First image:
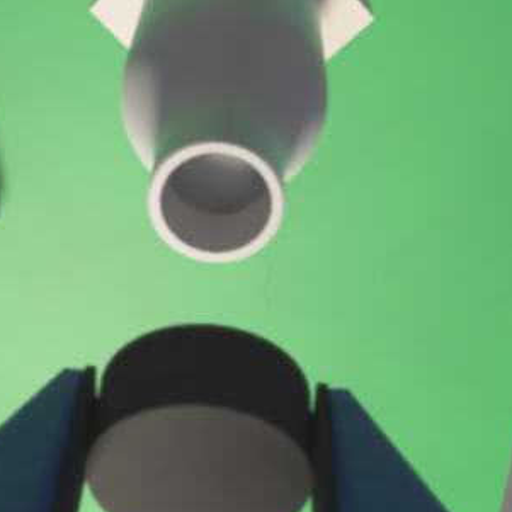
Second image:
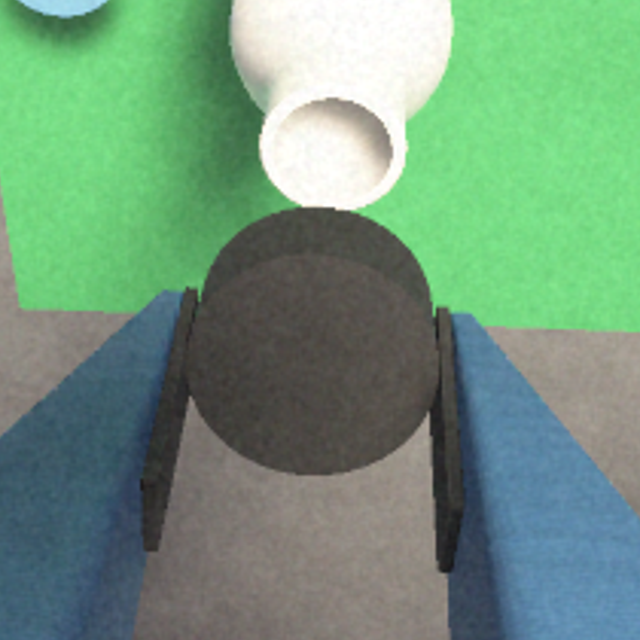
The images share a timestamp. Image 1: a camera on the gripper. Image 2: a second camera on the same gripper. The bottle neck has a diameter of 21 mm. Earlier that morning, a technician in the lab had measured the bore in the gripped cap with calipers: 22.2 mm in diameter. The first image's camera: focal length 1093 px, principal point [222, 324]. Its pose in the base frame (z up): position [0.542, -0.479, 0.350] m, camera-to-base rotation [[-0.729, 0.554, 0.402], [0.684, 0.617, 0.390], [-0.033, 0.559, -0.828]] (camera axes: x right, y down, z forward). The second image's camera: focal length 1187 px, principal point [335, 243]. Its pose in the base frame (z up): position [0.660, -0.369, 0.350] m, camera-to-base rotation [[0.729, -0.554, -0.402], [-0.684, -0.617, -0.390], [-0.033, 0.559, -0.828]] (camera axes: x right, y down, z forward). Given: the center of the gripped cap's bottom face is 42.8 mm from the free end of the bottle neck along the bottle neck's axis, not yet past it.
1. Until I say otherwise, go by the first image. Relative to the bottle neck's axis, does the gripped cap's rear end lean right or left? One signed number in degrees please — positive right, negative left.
0.0
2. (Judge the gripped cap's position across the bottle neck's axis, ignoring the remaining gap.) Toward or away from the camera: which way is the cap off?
Away from the camera
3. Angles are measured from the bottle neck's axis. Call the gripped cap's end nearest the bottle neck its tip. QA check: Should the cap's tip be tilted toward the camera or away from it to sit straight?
The tip should be tilted 10.2° away from the camera.
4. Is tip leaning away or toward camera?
toward
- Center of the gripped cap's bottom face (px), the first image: [205, 397]
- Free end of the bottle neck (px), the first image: [215, 204]
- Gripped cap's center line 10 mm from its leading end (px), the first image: [200, 461]
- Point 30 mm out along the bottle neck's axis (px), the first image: [207, 312]
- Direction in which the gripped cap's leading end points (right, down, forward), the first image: [0.04, -0.70, 0.72]
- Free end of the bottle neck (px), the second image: [332, 151]
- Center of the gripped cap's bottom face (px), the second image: [316, 312]
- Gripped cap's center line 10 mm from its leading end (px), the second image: [313, 356]
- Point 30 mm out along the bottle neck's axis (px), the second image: [324, 273]
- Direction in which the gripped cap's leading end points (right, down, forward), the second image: [0.02, -0.40, 0.91]
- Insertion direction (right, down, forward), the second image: [0.03, -0.56, 0.83]
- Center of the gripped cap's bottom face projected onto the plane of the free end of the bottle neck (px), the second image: [330, 128]
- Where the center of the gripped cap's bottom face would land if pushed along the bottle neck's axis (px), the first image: [217, 226]
